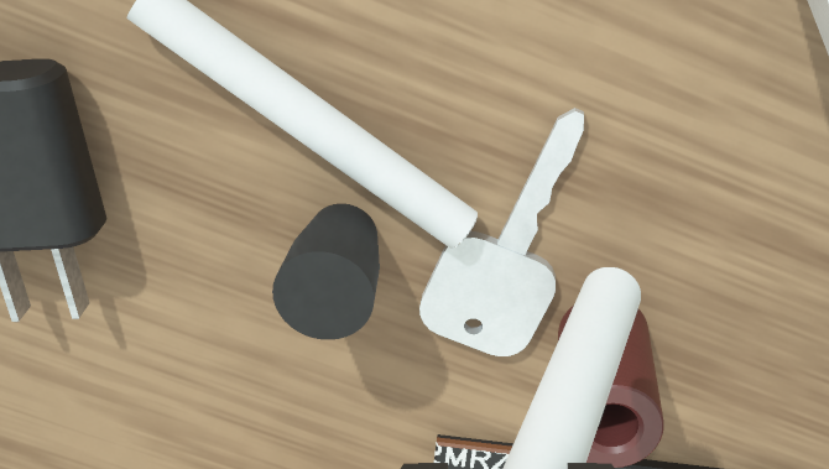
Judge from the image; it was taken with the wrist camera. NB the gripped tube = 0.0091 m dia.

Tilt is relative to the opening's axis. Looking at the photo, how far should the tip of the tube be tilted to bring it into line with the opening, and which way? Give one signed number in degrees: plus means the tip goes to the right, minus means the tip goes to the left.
-14°
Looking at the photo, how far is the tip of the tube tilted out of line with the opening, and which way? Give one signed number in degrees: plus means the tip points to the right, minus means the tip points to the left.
14°
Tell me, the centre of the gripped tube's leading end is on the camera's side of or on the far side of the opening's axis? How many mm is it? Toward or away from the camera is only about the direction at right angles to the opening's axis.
Camera's side, 42.6 mm
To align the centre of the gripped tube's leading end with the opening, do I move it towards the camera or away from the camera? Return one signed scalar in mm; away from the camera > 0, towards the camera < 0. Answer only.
+42.6
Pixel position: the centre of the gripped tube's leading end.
[611, 293]
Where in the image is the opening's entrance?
[612, 428]
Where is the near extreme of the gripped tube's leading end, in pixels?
[609, 267]
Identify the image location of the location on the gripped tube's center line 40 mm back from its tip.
[551, 448]
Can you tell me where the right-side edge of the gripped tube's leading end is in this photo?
[641, 293]
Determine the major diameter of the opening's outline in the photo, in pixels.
53 px
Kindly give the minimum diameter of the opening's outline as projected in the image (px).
42 px
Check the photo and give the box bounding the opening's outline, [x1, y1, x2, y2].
[586, 407, 639, 449]
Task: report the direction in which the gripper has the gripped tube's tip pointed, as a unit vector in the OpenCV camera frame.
[0.26, -0.48, 0.84]
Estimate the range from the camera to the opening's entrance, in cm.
21.6 cm
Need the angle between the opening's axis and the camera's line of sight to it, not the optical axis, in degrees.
37°
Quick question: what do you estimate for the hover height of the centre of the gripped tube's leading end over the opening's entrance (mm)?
22.8 mm
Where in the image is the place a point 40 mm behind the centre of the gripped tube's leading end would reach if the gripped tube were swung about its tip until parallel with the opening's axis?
[630, 454]
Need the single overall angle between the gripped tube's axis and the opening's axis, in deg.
14°
